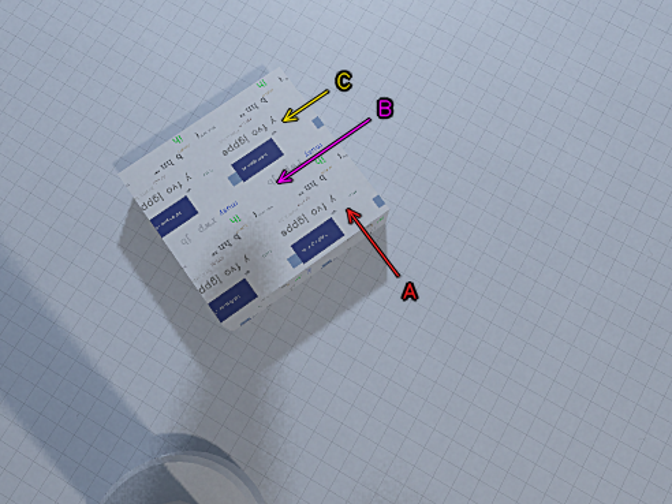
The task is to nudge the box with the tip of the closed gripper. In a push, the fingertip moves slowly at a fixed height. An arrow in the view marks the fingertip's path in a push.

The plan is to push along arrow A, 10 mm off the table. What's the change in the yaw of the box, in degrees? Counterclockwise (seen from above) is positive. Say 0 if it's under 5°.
13
